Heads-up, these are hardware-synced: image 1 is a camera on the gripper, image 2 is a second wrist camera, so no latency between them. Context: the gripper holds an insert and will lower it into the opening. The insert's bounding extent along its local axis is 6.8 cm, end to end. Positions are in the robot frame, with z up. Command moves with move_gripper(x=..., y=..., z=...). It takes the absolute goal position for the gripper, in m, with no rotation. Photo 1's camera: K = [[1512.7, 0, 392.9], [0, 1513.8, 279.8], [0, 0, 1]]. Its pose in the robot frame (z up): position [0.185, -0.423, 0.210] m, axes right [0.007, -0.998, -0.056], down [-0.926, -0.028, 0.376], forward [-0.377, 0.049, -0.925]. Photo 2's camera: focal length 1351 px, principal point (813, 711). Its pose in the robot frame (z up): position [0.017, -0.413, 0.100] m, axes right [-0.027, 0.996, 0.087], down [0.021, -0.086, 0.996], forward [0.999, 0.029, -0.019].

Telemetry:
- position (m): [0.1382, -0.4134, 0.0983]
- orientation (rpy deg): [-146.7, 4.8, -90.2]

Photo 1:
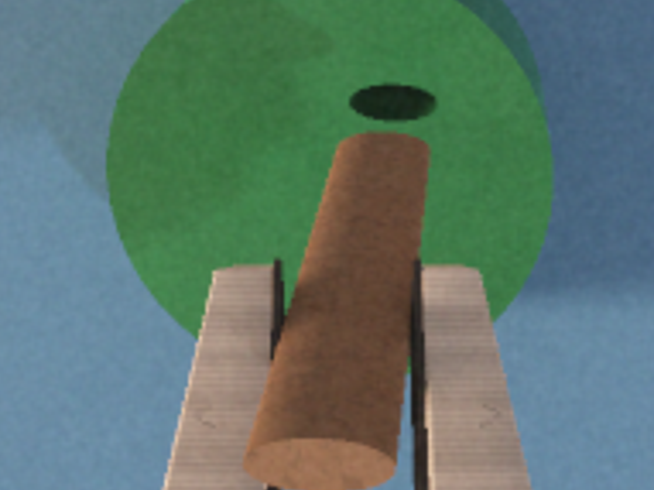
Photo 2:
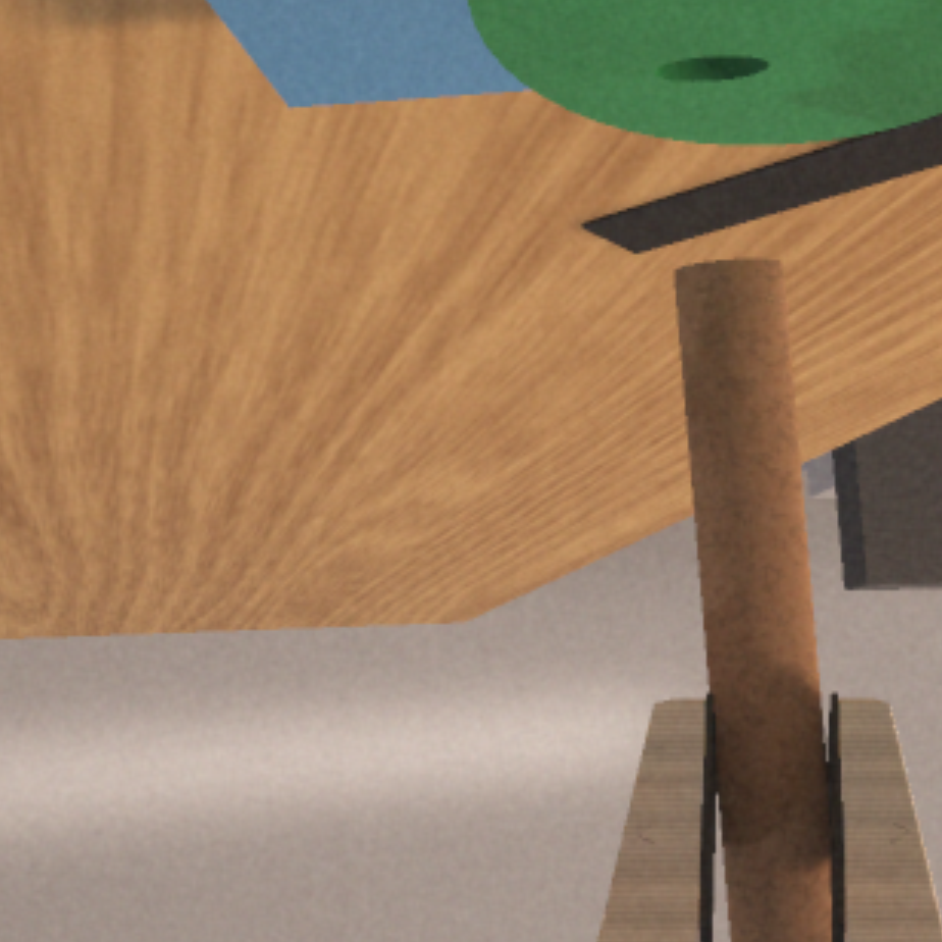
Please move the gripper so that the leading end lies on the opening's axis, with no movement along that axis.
move_gripper(x=0.1383, y=-0.4134, z=0.0983)
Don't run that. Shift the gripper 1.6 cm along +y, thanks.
move_gripper(x=0.1382, y=-0.3974, z=0.0983)
